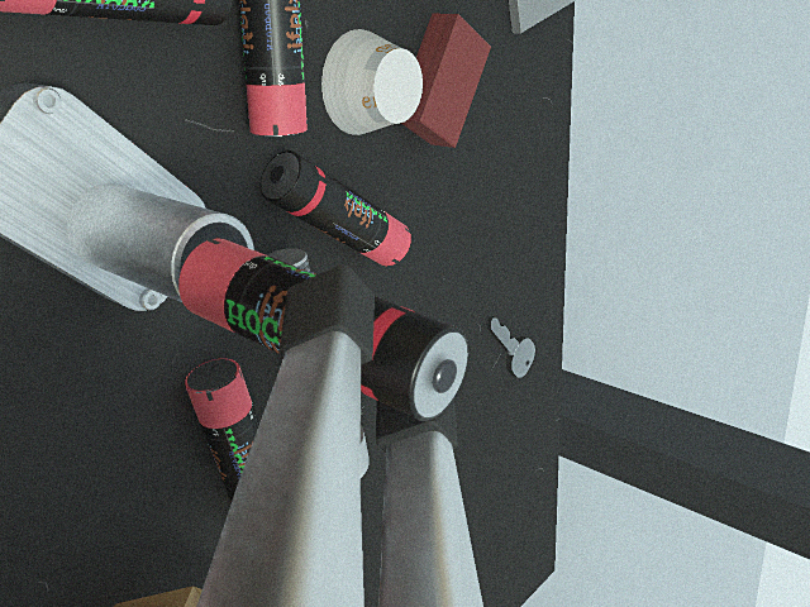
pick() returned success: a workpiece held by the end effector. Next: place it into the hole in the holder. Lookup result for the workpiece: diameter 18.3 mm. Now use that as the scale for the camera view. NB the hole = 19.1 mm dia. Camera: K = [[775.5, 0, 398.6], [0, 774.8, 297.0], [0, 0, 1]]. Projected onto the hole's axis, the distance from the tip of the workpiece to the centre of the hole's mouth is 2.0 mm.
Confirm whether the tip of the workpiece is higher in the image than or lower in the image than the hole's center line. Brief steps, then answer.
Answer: Tip at (210, 276), hole at (215, 262)
Gap along the axis ≈ 2.0 mm
Pushed straight in, it lands at (205, 275)
Its miss has a component of 14.9 px toward the bottom of the picture
Scale that way ≈ 4.33 px/mm
Offset = 14.9 / 4.33 = 3.4 mm
=> Lower
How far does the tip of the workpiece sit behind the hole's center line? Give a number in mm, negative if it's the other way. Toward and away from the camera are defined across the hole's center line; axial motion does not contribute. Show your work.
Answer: Tip at (210, 276), hole at (215, 262)
Gap along the axis ≈ 2.0 mm
Pushed straight in, it lands at (205, 275)
Its miss has a component of 5.0 px toward the viewer
Scale that way ≈ 3.54 px/mm
Offset = 5.0 / 3.54 = 1.4 mm
=> -1.4
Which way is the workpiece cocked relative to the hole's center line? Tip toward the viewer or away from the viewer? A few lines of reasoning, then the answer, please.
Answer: Tip at (210, 276)
50 mm back along its center line: (378, 348)
If it were straight, that would be at (367, 334)
The difference has a component of 16.4 px away from the viewer
At about 3.36 px/mm, that's 16.4 / 3.36 = 4.9 mm
Its back end leans asin(4.9 / 50) = 6° that way, so its tip points toward the viewer
=> Toward
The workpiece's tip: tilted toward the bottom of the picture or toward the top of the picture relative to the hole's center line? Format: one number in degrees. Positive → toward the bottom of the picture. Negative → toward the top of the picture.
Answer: -2
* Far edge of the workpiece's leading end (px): (238, 286)
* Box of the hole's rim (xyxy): [179, 222, 248, 302]
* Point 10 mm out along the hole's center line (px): (242, 271)
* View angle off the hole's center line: 38°
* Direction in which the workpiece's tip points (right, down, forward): [-0.78, -0.29, 0.55]
